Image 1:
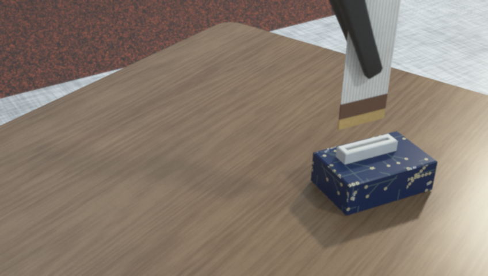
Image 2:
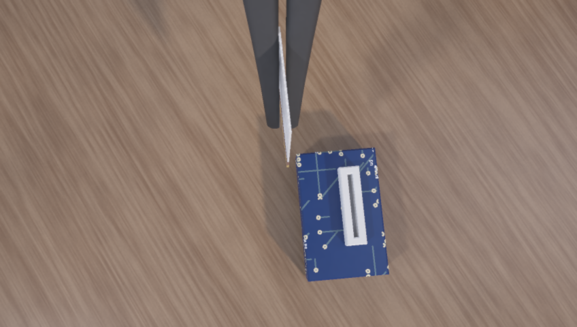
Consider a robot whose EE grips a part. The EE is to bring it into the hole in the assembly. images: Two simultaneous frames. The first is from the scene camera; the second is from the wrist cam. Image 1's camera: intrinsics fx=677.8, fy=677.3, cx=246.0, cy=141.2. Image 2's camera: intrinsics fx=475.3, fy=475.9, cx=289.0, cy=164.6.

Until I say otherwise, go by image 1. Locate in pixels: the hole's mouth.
[367, 143]
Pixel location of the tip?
[361, 123]
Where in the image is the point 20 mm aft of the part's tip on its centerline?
[367, 72]
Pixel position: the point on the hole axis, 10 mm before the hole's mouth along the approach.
[370, 122]
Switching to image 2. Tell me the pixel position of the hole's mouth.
[353, 205]
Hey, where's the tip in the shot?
[283, 132]
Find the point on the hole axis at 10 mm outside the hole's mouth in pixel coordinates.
[357, 203]
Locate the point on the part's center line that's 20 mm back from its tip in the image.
[284, 115]
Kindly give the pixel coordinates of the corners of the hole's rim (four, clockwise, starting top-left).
[347, 174], [352, 173], [359, 237], [354, 237]
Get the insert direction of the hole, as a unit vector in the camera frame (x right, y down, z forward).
[-0.01, 0.13, 0.99]
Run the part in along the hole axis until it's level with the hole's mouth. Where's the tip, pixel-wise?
[283, 147]
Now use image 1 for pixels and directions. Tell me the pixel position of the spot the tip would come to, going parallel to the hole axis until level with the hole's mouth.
[353, 181]
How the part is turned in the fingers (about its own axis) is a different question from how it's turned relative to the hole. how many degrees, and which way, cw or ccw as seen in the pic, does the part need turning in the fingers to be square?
6° cw
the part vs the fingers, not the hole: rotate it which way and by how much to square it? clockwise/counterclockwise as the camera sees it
clockwise, 6°
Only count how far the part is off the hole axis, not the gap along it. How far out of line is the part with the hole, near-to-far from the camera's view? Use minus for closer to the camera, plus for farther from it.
-29.5 mm
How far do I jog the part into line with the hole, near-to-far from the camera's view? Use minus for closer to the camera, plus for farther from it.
+29.5 mm
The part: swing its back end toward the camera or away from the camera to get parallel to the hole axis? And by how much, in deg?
0°
